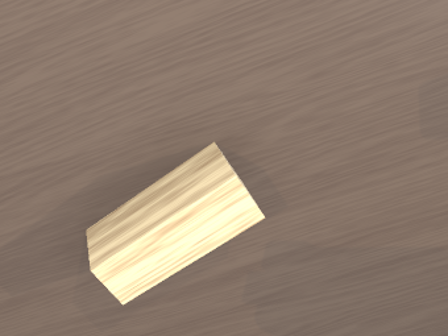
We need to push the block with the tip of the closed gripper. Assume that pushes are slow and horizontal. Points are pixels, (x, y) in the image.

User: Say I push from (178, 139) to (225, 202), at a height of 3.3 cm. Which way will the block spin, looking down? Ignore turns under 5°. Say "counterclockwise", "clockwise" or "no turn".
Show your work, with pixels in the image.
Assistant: In the image, it goes mostly down.
The center of mass is at (167, 224). Projected to the push's height, it's at (171, 235).
The push's line passes right of the center of mass.
Pushing down, right of the center of mass, turns it clockwise.
Answer: clockwise
